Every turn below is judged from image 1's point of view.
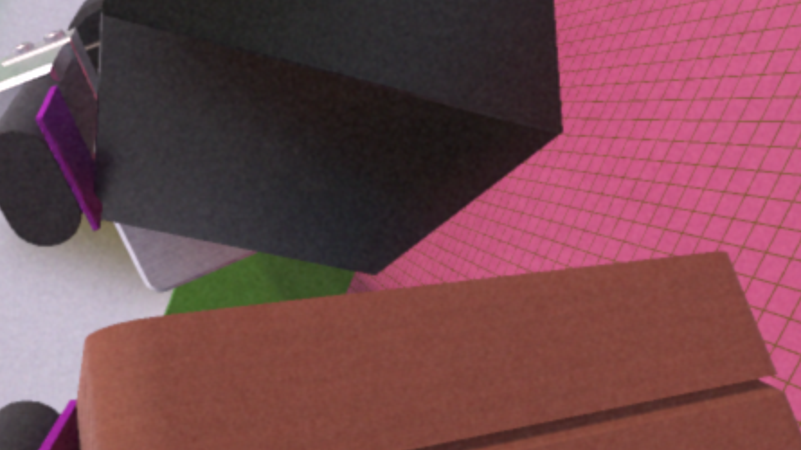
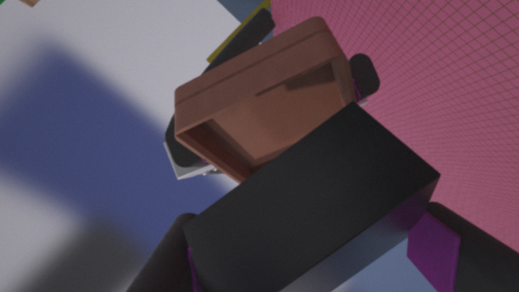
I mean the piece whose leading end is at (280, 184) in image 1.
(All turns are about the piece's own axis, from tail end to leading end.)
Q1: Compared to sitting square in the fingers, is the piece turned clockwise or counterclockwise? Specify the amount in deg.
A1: 23 degrees clockwise
